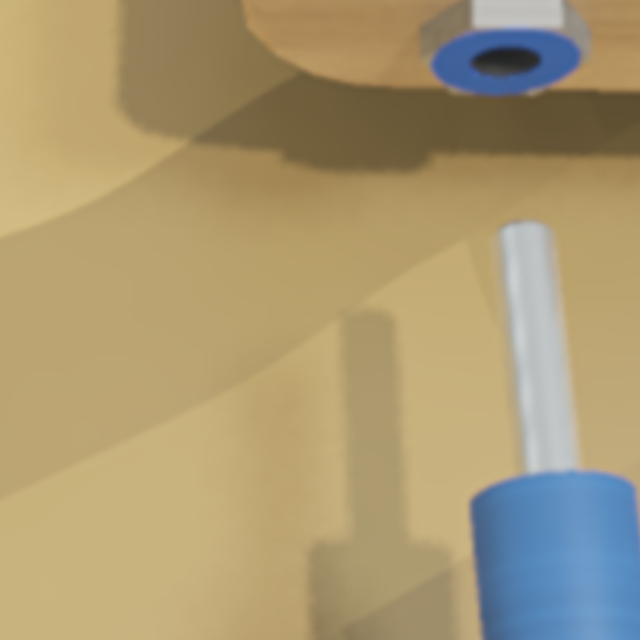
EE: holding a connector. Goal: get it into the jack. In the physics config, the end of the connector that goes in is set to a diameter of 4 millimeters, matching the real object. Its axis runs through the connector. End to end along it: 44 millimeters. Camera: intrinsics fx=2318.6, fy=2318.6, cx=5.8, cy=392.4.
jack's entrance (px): (505, 61)
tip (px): (521, 229)
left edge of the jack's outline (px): (469, 63)
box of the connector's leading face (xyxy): [498, 219, 544, 239]
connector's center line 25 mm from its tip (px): (564, 611)
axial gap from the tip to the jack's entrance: 11.6 mm
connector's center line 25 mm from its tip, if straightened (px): (536, 620)
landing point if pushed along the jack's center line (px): (514, 62)
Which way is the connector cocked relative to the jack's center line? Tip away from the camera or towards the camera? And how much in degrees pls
away, 3.9°
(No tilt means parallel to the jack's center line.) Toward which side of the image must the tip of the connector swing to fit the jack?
Right
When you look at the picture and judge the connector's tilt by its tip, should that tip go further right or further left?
The tip should go further right.
